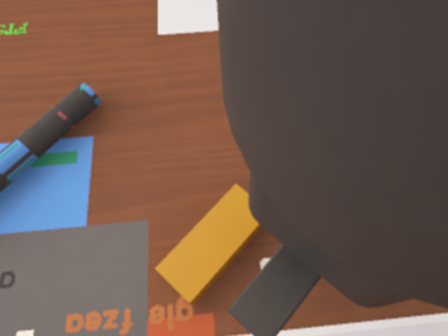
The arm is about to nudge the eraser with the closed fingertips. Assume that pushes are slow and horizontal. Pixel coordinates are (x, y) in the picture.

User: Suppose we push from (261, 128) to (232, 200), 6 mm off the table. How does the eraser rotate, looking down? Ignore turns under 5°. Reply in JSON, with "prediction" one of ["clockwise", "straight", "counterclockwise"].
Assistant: {"prediction": "straight"}

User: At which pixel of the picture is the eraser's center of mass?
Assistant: (215, 242)
